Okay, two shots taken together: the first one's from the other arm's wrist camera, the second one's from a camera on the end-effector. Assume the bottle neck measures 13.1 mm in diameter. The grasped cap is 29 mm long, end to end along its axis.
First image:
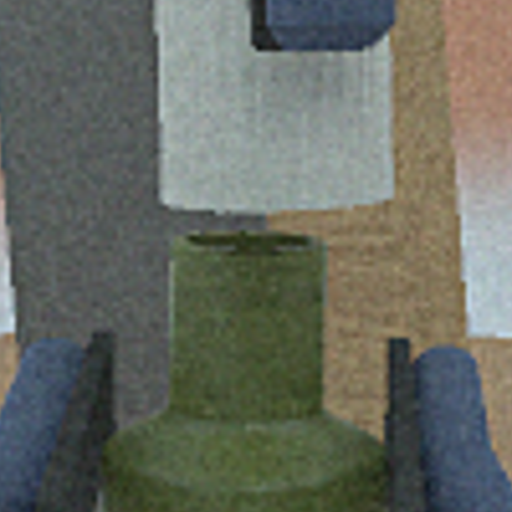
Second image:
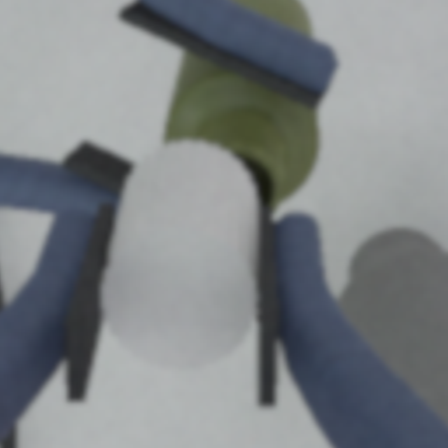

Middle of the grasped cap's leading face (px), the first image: (278, 198)
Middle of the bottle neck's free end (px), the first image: (249, 240)
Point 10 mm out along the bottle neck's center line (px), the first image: (251, 121)
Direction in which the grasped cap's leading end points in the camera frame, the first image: [0.03, 1.00, 0.05]
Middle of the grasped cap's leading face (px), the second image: (190, 203)
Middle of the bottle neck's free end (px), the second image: (237, 189)
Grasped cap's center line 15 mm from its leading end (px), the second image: (184, 248)
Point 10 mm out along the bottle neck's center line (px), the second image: (234, 220)
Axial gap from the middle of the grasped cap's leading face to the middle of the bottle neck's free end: 4.3 mm
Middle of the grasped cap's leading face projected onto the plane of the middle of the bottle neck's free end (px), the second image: (192, 190)
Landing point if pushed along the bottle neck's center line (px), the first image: (277, 251)
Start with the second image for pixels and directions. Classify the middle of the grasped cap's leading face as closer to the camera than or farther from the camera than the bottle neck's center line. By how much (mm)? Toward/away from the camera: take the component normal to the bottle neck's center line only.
1.0 mm farther
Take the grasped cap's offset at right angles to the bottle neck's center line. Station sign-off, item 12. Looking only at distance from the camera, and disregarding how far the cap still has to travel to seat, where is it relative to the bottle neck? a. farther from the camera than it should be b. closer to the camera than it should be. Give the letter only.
a
